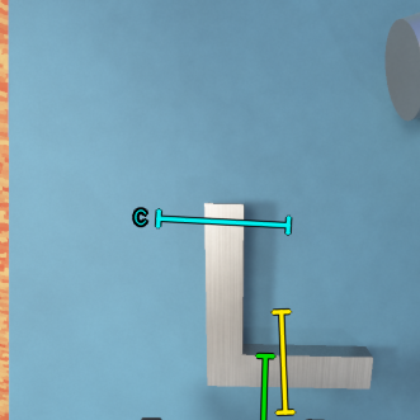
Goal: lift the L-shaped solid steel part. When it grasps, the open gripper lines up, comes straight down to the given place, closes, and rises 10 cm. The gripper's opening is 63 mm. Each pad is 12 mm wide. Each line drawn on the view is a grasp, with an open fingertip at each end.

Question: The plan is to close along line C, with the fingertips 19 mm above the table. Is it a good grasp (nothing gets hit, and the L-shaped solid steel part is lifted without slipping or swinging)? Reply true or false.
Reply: false
